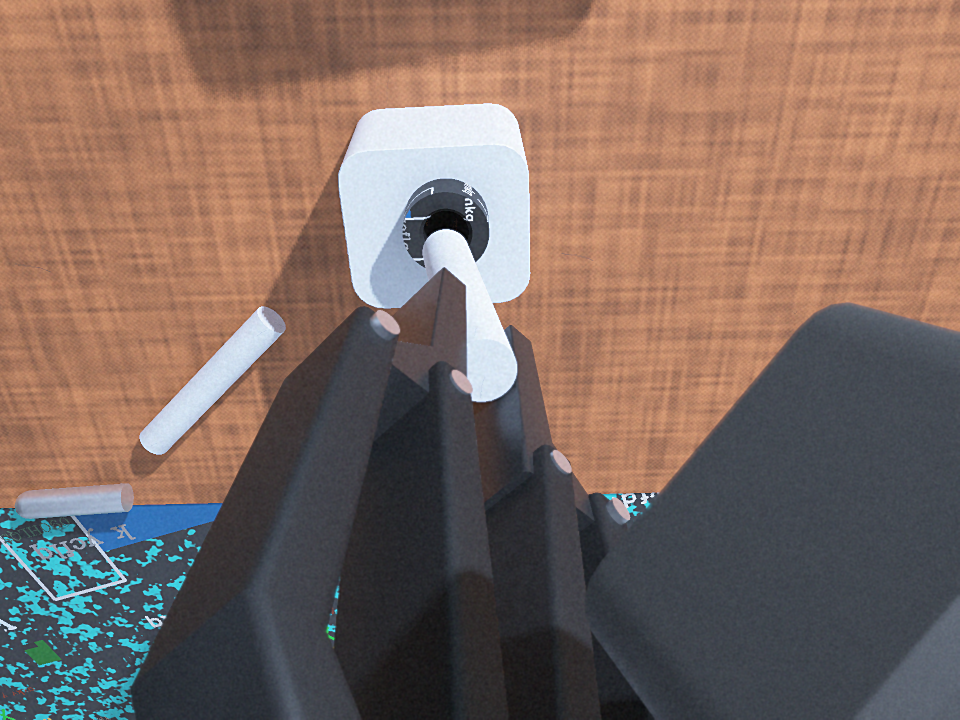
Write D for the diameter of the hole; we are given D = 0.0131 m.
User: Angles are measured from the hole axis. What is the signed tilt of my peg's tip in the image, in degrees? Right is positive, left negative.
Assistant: -6°
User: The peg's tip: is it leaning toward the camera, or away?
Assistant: away
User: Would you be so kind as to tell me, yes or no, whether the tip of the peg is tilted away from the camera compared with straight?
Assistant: Yes
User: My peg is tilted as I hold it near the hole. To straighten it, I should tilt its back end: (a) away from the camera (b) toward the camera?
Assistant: a
